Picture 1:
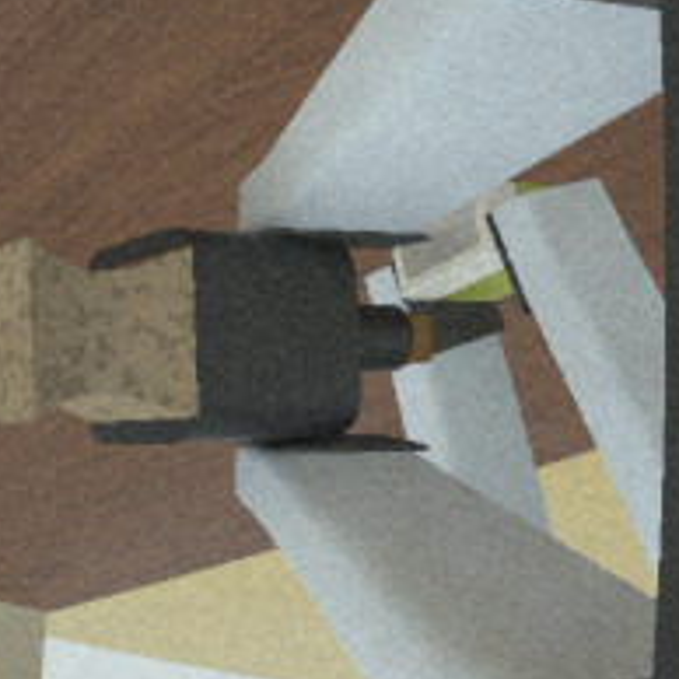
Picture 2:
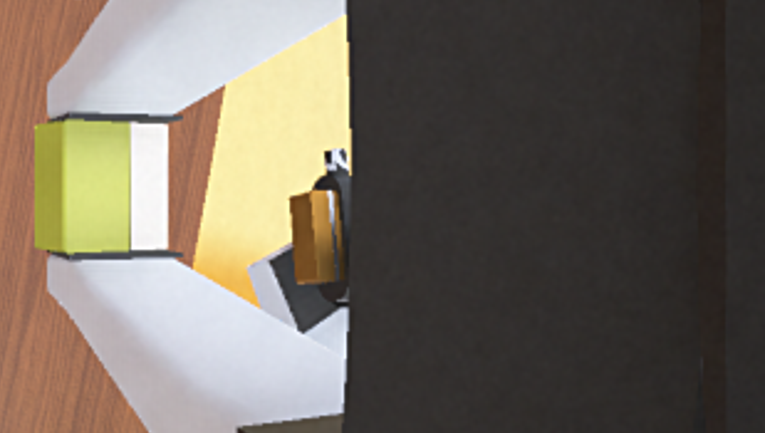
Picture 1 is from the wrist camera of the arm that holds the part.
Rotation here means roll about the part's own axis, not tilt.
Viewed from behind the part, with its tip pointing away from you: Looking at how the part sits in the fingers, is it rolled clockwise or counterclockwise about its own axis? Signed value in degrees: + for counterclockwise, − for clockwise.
5
